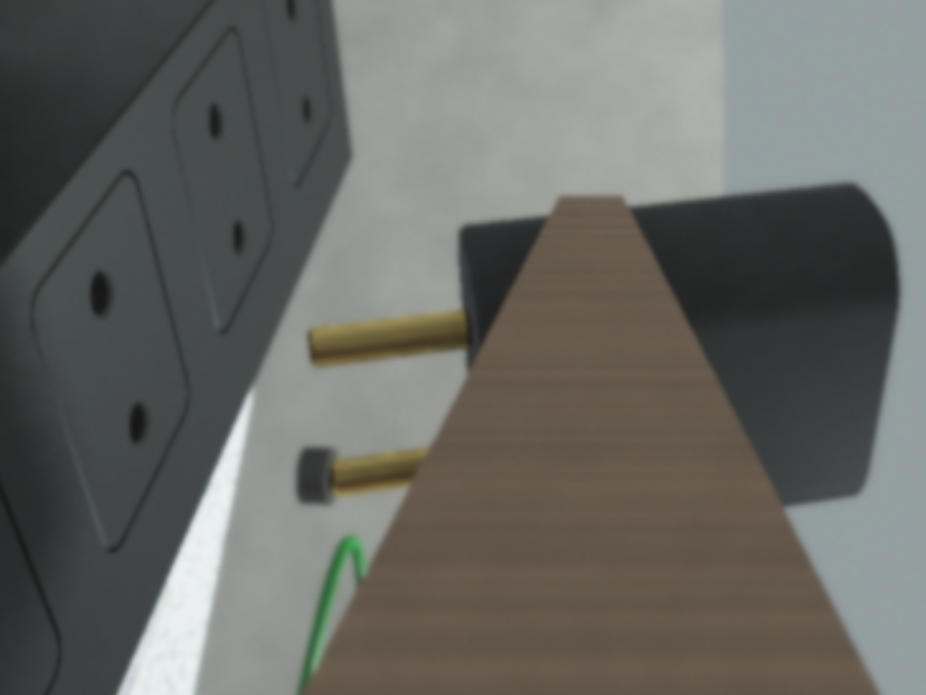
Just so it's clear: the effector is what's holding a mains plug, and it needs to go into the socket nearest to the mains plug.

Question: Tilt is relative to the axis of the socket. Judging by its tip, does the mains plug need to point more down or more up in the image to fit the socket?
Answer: up

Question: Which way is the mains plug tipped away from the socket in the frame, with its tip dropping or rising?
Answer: dropping

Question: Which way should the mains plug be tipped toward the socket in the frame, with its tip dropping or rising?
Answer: rising

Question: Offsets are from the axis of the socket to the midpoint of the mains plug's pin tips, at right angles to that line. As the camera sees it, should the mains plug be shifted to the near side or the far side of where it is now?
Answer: the far side

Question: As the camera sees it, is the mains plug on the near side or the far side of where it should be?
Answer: the near side

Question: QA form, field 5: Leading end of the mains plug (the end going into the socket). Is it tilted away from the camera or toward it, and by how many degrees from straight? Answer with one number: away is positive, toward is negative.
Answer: -12°

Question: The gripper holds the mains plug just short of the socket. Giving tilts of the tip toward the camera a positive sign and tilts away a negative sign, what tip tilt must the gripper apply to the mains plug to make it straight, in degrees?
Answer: -12°

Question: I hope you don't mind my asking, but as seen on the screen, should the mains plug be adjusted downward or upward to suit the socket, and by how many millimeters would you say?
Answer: Upward, 6 mm

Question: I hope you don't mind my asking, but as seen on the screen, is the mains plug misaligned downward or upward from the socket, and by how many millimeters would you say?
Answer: Downward, 6 mm

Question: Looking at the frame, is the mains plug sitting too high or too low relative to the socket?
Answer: Too low
